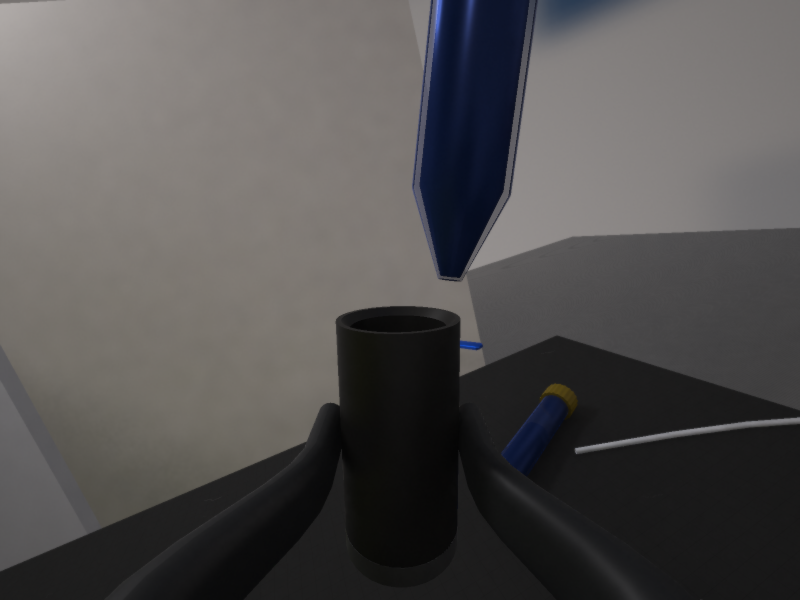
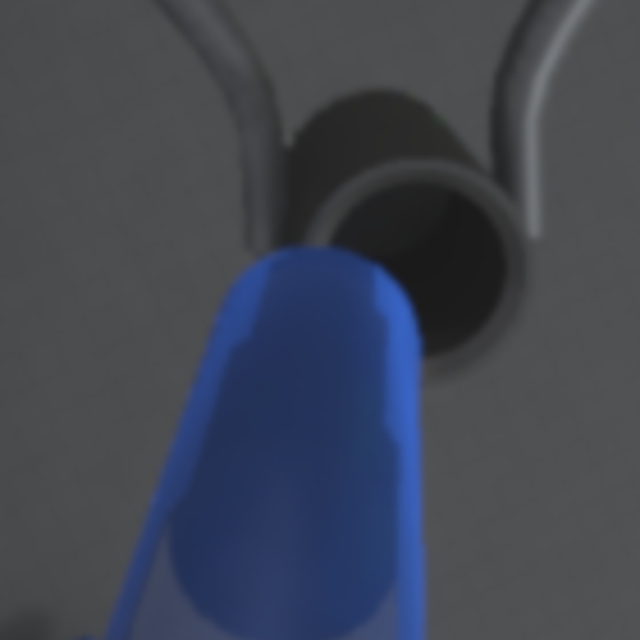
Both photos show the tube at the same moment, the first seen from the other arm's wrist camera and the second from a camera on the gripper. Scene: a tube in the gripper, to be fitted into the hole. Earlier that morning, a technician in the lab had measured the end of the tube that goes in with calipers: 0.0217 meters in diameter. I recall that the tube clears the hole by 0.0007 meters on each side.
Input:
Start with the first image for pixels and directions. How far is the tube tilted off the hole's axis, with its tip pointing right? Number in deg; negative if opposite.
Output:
-6.5

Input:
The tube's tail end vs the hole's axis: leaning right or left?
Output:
right

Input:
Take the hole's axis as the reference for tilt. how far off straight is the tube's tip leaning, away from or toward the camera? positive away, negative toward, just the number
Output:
-2.4°

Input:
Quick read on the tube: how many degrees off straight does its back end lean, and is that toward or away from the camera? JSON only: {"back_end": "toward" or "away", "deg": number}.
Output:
{"back_end": "away", "deg": 2.4}

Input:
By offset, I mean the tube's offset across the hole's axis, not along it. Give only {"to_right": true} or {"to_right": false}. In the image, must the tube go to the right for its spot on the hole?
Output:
{"to_right": false}

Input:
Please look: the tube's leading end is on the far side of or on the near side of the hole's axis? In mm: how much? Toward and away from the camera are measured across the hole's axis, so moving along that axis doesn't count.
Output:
0.9 mm to the near side

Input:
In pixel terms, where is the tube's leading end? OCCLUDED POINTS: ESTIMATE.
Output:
(449, 280)

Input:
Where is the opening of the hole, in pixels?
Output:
(398, 317)

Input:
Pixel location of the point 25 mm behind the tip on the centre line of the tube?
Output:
(463, 167)

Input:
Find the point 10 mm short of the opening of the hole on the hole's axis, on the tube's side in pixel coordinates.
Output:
(397, 275)

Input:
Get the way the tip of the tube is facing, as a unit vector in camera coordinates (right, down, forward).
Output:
[-0.10, 0.99, 0.14]

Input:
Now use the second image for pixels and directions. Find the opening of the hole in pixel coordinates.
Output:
(417, 275)

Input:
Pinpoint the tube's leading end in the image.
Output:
(324, 287)

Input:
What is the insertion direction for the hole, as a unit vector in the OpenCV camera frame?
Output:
[-0.01, -0.23, 0.97]

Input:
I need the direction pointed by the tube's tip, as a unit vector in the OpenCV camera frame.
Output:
[0.11, -0.27, 0.96]

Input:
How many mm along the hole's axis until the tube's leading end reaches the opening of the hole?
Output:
9.1 mm

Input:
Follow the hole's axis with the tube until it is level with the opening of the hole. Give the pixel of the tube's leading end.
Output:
(319, 267)

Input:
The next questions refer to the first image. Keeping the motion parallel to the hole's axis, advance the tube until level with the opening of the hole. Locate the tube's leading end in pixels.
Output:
(449, 318)
